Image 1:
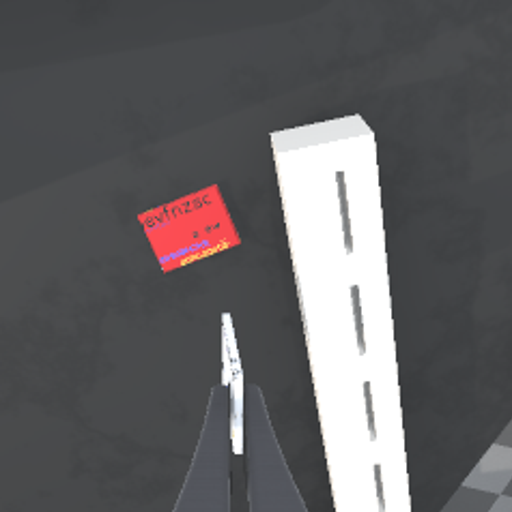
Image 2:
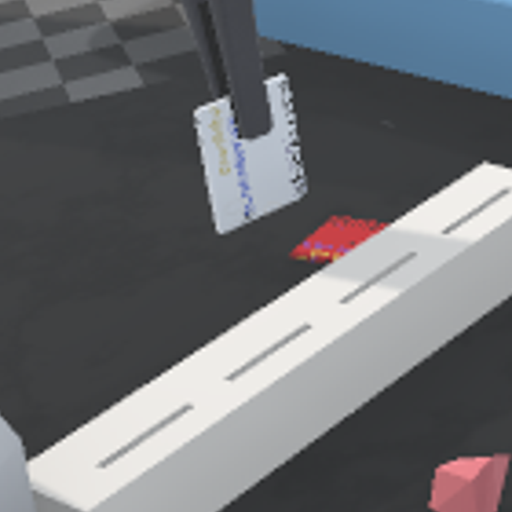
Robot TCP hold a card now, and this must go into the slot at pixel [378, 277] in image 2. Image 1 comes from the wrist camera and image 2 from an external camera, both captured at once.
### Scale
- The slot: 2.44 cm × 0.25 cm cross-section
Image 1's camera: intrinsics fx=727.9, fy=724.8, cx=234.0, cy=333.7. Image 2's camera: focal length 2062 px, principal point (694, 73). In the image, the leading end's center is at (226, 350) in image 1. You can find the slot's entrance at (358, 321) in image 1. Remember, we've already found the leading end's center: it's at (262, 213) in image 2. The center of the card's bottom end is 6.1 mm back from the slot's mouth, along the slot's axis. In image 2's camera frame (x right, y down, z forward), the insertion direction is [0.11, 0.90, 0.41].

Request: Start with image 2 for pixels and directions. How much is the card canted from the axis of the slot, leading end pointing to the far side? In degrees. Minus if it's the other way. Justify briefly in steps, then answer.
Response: If it were straight, the card would be seen about 64° from end-on
It's seen about 62° from end-on
Its tail end leans 64 - 62 = 2° to the near side, so its leading end points to the far side
Answer: 2
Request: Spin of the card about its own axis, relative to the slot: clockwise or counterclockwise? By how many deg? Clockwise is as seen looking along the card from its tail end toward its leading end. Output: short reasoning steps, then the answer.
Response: Across its leading end, its midline runs from (219, 233) to (305, 194)
Matched to the slot, that would run from (225, 236) to (298, 191)
So it's rolled about 11° clockwise
Answer: 11° clockwise
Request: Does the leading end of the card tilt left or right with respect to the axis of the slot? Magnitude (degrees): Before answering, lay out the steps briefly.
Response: Leading end at (262, 213)
10 mm back along its center line: (256, 176)
If it were straight, that would be at (254, 176)
The difference has a component of 1.4 px right
At about 4.36 px/mm, that's 1.4 / 4.36 = 0.3 mm
Its tail end leans asin(0.3 / 10) = 2° that way, so its leading end points left
Answer: 2° left
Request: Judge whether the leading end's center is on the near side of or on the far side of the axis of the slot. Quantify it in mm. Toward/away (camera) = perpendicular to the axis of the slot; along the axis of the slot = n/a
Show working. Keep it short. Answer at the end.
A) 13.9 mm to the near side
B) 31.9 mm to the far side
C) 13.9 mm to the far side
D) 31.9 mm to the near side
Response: Image 2: leading end at (262, 213), slot at (378, 277)
Image 1: leading end at (226, 350), slot at (358, 321)
Let g be the gap along the axis, d the offset away from image 2's camera, and s the offset to the right in image 2
s ≈ -22.9 mm
In image 2 it looks 20.4 mm out along the axis: 0.88 g + 0.48 d + 0.01 s = 20.4
In image 1 it looks -6.4 mm out along the axis: 0.54 g - 0.67 d - 0.51 s = -6.4
Solving: g = 6.1 mm, d = 31.9 mm
Answer: B
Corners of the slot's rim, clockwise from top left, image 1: (349, 286), (358, 284), (366, 354), (358, 356)
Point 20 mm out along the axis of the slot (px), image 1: (373, 358)
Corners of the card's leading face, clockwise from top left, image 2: (216, 231), (302, 192), (307, 195), (221, 234)
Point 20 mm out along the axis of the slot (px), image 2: (363, 199)
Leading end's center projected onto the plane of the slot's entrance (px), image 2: (267, 235)
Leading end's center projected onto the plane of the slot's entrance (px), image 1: (225, 339)
